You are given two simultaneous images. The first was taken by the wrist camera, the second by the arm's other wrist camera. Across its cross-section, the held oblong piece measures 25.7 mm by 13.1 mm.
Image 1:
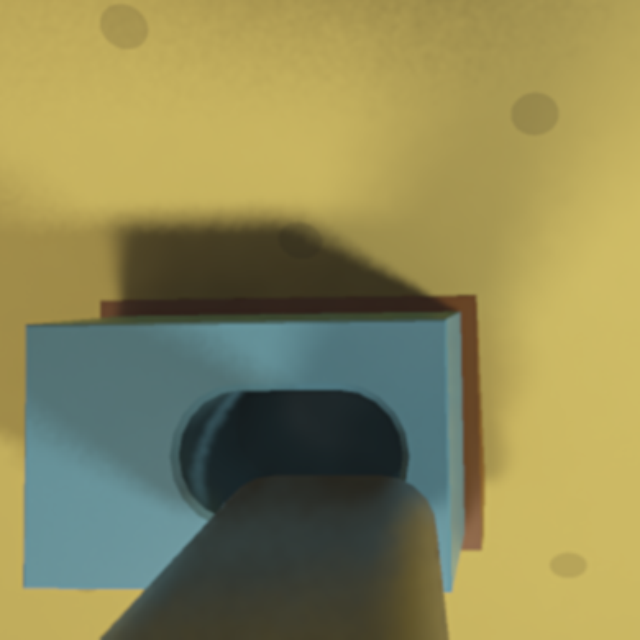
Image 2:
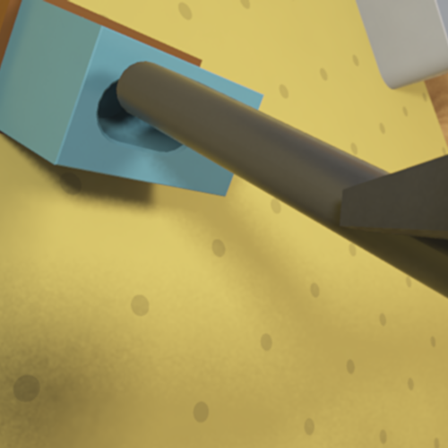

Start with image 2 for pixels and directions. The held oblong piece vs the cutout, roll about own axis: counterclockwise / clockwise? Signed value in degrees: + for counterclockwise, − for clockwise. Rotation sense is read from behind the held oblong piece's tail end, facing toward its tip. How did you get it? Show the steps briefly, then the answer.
Across its tip, its midline runs from [156, 117] to [172, 75]
Matched to the cutout, that would run from [157, 117] to [172, 75]
So it's rolled about 1° clockwise
=> -1
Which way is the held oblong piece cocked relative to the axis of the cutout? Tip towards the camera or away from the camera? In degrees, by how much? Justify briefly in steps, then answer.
If it were straight, the held oblong piece would be seen about 39° from end-on
It's seen about 34° from end-on
Its tail end leans 39 - 34 = 5° towards the camera, so its tip points away from the camera
=> Away, 5°
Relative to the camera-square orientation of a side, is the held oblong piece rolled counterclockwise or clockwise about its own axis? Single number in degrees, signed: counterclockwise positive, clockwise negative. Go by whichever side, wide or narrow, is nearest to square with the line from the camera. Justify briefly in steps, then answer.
Across its tip, its midline runs from [156, 117] to [172, 75]
Square to the camera, that would run from [154, 116] to [174, 76]
So it's rolled about 7° counterclockwise
=> 7
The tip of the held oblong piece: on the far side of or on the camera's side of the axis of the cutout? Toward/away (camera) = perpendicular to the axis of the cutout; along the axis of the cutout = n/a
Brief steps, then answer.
Image 2: tip at [164, 96], cutout at [152, 118]
Image 1: tip at [328, 530], cutout at [288, 456]
Let g be the gap along the axis, d the offset away from image 2's camera, and s the offset downward in image 2
s ≈ -6.2 mm
In image 2 it looks 0.3 mm out along the axis: 0.63 g + 0.78 d + 0.02 s = 0.3
In image 1 it looks 9.8 mm across the axis (down is positive): -0.69 d - 0.73 s = 9.8
Solving: g = 10.1 mm, d = -7.6 mm
=> Camera's side
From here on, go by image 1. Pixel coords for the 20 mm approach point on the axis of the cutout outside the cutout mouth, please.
[252, 484]
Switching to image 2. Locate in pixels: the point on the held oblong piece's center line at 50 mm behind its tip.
[299, 167]
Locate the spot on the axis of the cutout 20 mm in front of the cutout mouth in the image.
[201, 143]
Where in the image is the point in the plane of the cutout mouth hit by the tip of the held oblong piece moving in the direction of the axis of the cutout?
[139, 84]
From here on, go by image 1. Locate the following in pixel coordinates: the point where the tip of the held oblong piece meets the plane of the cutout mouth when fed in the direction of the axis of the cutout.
[341, 513]
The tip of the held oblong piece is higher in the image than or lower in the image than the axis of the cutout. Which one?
Lower
